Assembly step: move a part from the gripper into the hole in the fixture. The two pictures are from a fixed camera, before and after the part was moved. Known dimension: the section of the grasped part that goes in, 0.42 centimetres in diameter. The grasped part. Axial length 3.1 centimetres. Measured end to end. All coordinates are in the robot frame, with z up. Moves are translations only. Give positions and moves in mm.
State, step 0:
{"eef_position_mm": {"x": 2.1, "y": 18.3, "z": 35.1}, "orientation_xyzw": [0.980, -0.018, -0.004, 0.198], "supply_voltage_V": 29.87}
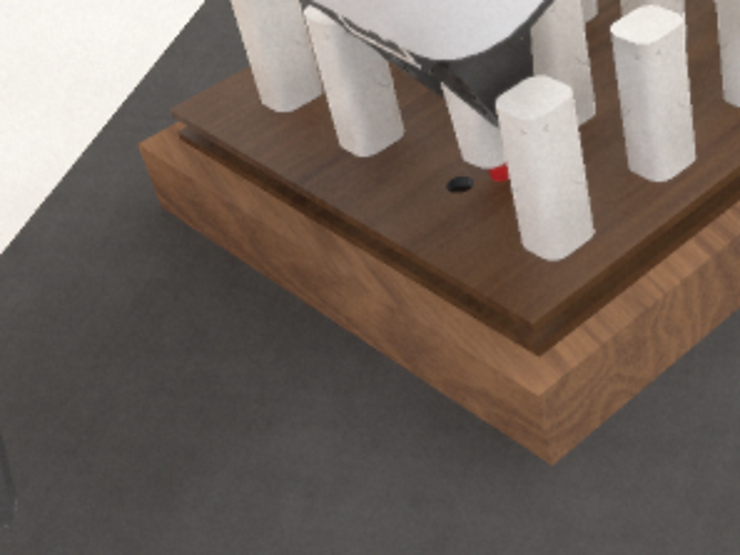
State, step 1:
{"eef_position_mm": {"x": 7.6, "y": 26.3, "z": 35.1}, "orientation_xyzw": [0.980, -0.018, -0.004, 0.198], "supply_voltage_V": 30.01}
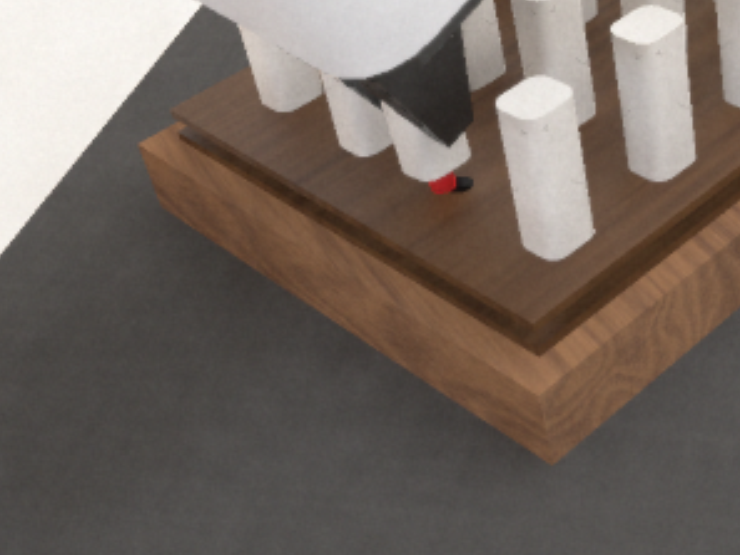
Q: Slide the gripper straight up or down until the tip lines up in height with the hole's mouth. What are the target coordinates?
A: {"x": 7.6, "y": 26.3, "z": 34.7}
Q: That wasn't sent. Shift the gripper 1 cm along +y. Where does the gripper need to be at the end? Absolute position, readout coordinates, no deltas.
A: {"x": 7.6, "y": 36.3, "z": 35.1}
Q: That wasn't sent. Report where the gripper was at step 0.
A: {"x": 2.1, "y": 18.3, "z": 35.1}
